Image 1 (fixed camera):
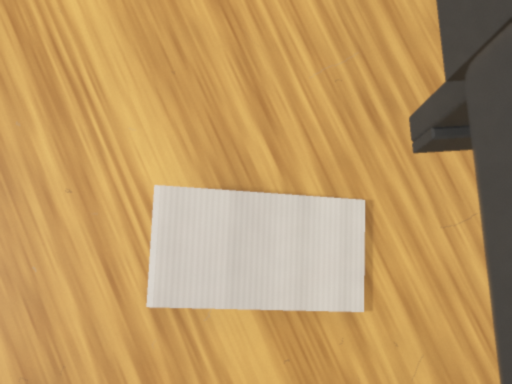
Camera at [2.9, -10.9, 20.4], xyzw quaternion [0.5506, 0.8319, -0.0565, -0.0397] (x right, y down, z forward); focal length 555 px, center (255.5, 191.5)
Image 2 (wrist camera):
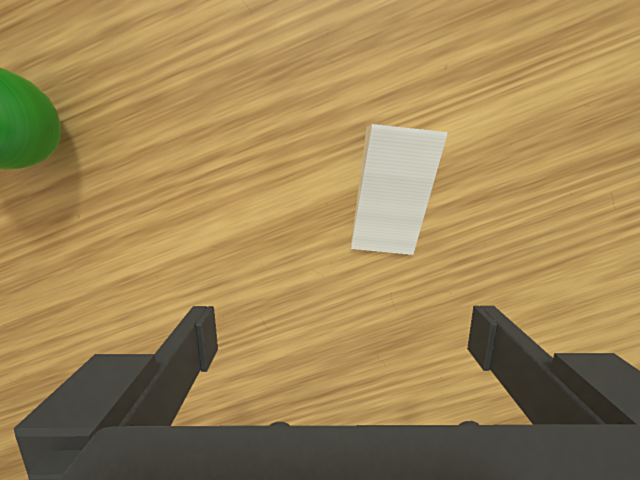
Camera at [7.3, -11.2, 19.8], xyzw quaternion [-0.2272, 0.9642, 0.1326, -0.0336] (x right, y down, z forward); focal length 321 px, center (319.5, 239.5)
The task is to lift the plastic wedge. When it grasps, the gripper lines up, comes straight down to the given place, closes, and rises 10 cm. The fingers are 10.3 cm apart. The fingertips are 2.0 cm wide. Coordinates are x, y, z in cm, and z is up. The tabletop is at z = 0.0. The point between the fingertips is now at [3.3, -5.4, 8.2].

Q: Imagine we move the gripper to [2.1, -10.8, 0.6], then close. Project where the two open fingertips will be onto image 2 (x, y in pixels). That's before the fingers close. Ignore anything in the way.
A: [306, 196] and [478, 196]

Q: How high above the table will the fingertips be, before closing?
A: 0.6 cm

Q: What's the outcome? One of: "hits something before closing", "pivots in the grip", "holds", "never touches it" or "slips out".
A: holds

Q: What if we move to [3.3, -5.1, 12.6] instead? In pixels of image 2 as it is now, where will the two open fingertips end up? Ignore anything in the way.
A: [162, 424] and [534, 423]

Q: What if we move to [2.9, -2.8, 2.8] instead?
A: [234, 316] and [408, 315]

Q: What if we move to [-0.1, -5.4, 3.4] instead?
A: [298, 305] and [480, 305]

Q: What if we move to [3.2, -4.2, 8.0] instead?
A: [209, 348] and [452, 347]
